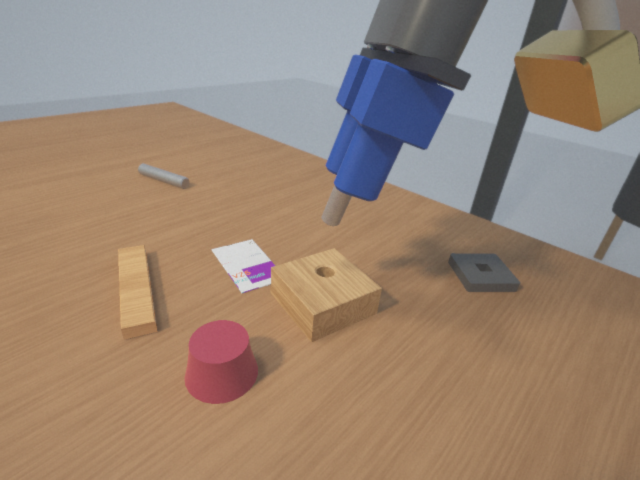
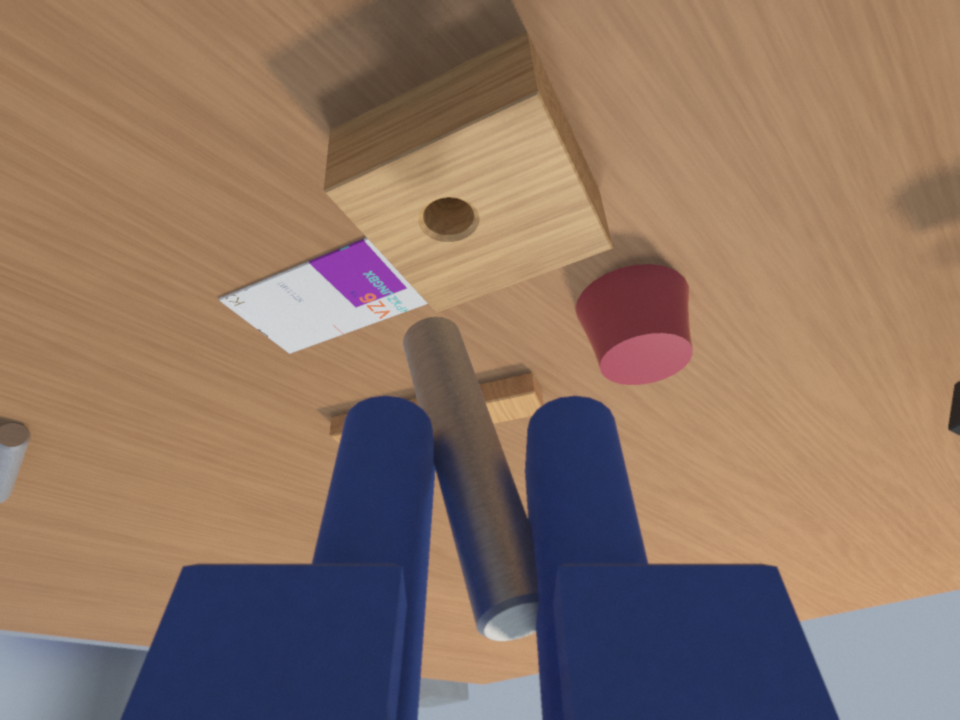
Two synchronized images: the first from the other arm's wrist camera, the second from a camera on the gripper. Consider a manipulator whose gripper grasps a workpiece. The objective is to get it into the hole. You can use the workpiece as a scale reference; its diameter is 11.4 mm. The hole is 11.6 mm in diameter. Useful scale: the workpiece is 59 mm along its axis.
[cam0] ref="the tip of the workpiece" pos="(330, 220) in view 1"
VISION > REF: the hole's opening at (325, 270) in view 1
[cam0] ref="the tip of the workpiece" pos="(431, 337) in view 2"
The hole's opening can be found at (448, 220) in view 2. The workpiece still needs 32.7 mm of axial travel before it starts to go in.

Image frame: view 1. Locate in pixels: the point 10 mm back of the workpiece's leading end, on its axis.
(336, 207)
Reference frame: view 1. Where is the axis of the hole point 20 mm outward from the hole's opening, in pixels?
(328, 243)
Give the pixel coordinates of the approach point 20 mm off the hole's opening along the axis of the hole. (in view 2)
(452, 288)
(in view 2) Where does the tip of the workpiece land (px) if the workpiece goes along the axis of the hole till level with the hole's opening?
(428, 218)
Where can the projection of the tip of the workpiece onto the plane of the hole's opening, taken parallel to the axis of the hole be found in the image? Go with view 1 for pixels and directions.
(325, 266)
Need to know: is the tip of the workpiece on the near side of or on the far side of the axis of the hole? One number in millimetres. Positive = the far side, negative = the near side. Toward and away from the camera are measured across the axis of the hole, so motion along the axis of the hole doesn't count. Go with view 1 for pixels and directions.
+4.7
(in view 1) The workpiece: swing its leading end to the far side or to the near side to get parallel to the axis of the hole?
near side
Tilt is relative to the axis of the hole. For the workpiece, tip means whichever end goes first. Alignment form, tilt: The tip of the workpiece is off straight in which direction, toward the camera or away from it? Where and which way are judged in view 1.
The tip is off straight by 9° away from the camera.
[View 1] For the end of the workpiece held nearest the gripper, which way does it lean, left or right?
right
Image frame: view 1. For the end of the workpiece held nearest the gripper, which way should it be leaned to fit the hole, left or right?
left
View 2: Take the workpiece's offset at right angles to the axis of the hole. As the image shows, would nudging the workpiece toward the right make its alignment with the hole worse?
No
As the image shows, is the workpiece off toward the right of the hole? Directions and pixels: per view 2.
No
